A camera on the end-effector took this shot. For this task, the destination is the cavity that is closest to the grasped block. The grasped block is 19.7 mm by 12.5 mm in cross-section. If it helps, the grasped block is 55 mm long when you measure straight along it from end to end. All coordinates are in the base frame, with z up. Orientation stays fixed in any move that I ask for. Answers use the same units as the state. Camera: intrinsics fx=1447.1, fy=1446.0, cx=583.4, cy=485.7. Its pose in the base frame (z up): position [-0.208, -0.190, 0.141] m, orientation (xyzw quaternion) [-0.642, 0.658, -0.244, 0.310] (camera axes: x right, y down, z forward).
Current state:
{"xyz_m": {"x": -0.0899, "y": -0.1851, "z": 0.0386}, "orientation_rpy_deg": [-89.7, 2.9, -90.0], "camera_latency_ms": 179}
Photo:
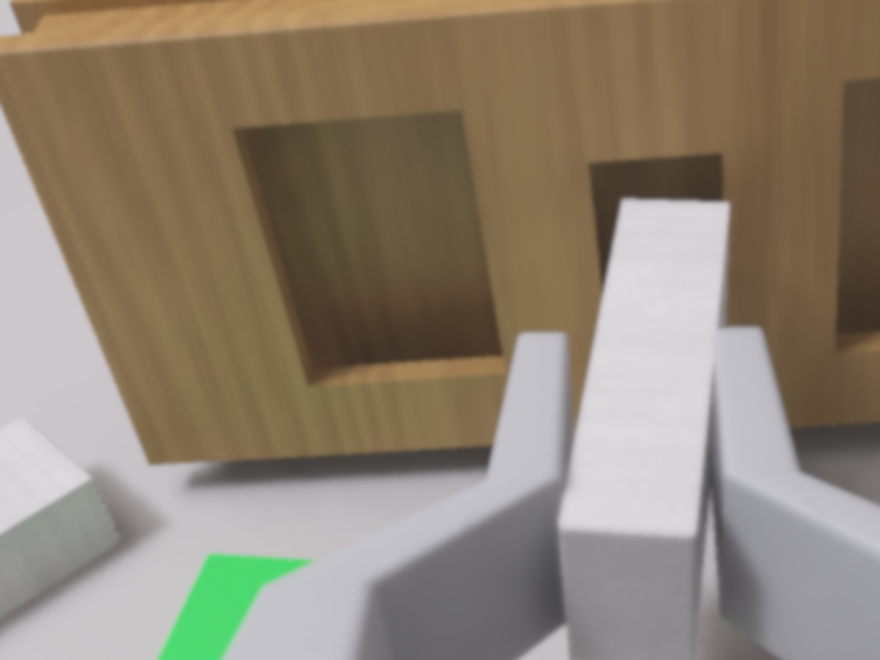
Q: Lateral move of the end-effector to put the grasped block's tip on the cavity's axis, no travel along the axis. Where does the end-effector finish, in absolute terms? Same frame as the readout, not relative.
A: {"x": -0.0899, "y": -0.1834, "z": 0.0404}
